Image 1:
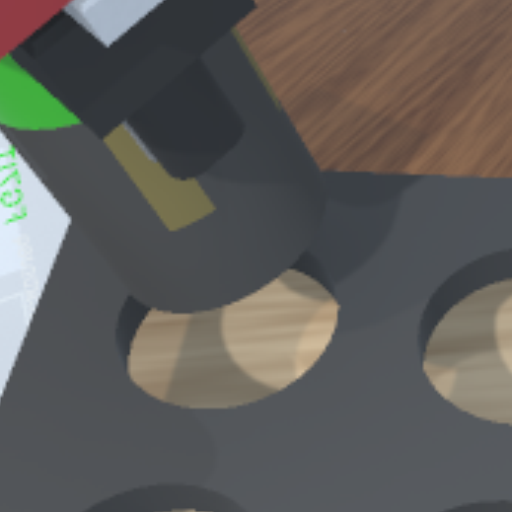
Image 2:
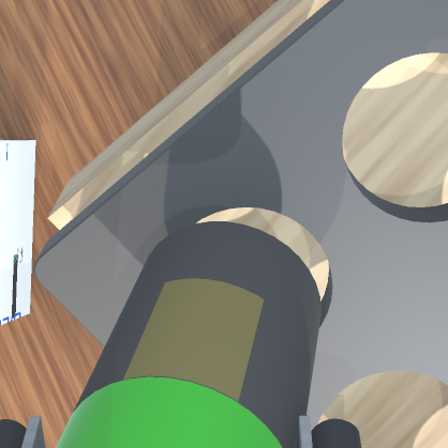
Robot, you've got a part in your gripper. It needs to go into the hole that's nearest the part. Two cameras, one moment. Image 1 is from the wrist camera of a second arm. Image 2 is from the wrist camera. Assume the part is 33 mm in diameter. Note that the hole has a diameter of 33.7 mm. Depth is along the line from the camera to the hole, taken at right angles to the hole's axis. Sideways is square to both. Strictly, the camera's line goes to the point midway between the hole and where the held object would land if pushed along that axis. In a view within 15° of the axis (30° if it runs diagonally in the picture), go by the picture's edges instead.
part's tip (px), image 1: [223, 226]
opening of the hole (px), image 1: [227, 317]
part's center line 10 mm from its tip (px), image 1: [192, 181]
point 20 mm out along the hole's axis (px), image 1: [197, 232]
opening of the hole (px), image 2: [246, 287]
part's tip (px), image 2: [229, 299]
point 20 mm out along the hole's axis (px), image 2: [247, 343]
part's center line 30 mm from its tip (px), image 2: [189, 427]
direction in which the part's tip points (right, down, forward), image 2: [0.19, -0.35, 0.92]
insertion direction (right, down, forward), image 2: [0.01, -0.20, 0.98]
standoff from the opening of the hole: 14.4 mm
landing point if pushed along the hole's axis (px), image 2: [230, 262]
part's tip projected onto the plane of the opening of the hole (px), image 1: [243, 287]
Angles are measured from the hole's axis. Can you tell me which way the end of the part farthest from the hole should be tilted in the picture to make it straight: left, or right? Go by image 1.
Right
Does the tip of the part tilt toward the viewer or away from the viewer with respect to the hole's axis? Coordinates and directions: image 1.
toward
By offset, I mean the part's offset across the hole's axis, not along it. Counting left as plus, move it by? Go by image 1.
3.8 mm
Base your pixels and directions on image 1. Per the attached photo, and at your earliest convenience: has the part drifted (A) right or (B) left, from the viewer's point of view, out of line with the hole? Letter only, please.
A
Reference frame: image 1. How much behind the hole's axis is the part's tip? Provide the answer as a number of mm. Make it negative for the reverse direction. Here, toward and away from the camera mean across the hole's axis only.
+4.9
